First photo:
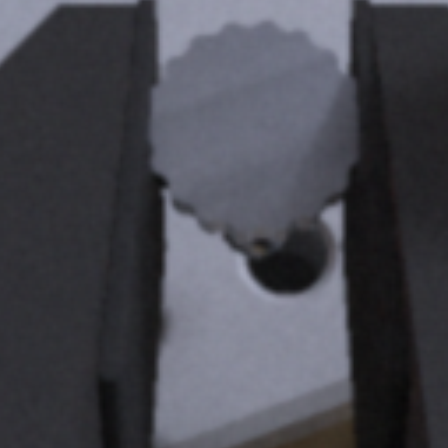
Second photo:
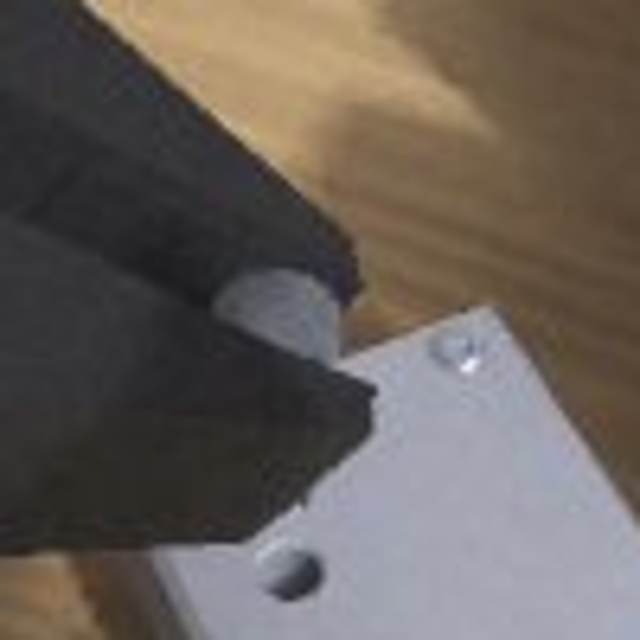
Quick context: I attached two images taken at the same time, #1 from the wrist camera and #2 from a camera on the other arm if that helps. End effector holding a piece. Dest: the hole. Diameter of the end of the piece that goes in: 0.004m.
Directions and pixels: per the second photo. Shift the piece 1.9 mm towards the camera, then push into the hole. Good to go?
Yes. It's already straight, so go ahead.
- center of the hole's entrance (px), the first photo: (286, 253)
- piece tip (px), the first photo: (254, 223)
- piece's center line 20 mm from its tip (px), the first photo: (254, 133)
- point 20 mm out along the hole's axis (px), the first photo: (294, 178)
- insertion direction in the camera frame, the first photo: [0.00, 0.30, 0.95]
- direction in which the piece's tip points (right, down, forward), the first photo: [0.00, 0.30, 0.95]
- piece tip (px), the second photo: (287, 496)
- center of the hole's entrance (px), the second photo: (289, 569)
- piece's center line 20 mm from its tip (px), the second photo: (274, 332)
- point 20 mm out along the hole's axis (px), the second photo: (276, 418)
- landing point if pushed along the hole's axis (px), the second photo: (291, 549)
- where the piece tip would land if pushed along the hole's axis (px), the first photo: (254, 248)
